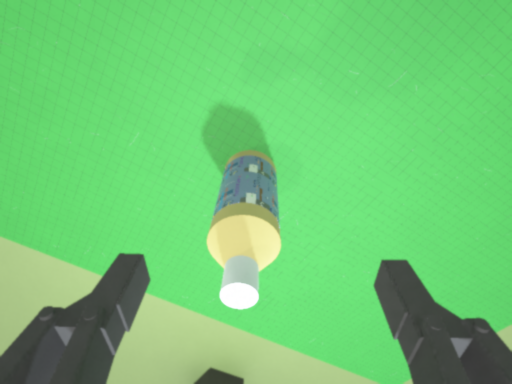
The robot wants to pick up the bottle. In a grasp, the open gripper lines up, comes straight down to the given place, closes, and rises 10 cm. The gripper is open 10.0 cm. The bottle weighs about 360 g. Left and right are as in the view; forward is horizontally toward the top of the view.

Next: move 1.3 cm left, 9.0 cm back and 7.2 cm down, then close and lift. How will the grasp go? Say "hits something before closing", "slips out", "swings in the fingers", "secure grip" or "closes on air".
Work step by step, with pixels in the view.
Open fingertips: [182, 278] and [307, 281]
Their height above the table: 16.7 cm
Way in: clear.
The fingers overlap it by 1.9 cm from their tips.
Width at the pads: 2.8 cm
Once gripped, the pads press on it head-on.
Weight: about 360 g
Center of mass: [247, 209], 0.5 cm horizontally from the middle of where it's gripped
The pads can hold that.
Answer: secure grip
